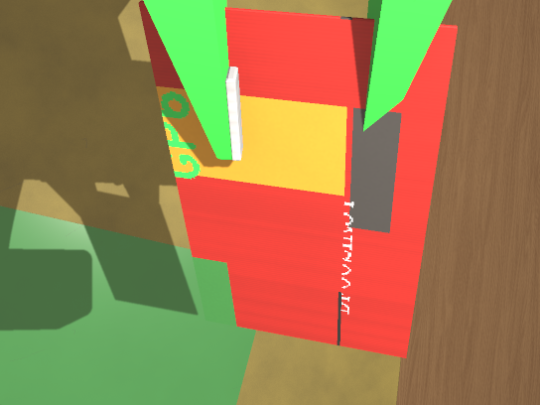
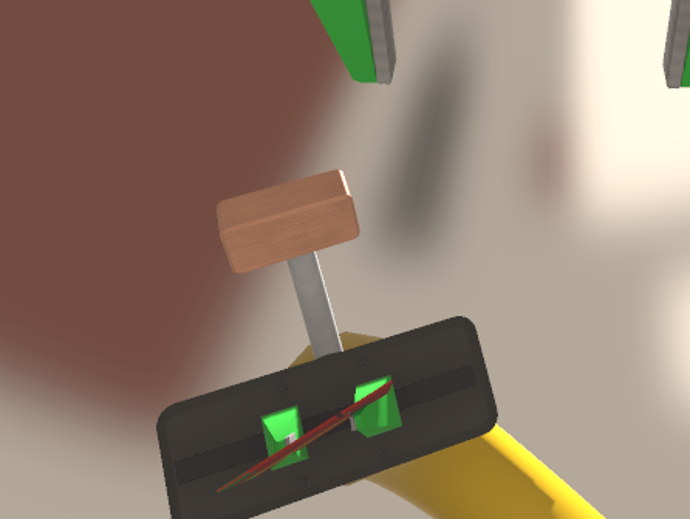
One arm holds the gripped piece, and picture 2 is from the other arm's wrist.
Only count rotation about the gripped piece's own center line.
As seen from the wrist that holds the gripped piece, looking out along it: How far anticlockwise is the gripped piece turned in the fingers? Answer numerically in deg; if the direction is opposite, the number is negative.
-15
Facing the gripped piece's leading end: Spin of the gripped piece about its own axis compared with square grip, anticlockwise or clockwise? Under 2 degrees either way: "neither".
anticlockwise
